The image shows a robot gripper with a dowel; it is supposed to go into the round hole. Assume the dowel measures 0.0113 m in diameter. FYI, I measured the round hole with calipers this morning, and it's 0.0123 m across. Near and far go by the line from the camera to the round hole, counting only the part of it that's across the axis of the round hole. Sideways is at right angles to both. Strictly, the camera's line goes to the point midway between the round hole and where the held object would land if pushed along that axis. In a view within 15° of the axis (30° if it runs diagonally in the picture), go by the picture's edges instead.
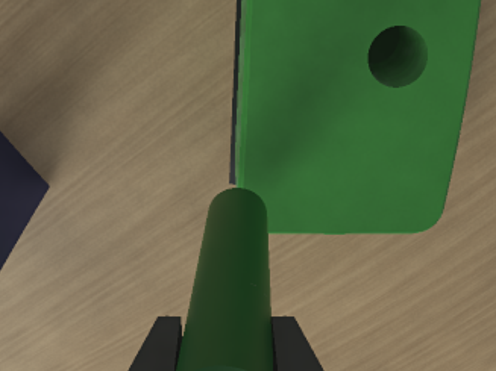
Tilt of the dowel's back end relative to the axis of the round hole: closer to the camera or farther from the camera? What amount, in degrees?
closer, 7°
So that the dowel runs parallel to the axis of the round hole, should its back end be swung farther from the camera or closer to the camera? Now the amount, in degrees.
farther, 7°
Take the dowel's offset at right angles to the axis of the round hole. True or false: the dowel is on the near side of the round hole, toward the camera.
False
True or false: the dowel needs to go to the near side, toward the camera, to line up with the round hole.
True
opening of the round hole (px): (398, 57)
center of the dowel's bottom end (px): (237, 215)
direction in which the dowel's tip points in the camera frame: [0.05, -0.26, 0.96]
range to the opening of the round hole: 10.6 cm
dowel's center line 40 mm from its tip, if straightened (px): (244, 369)
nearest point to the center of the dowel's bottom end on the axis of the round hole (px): (412, 68)
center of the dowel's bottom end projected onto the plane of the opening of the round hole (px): (236, 194)
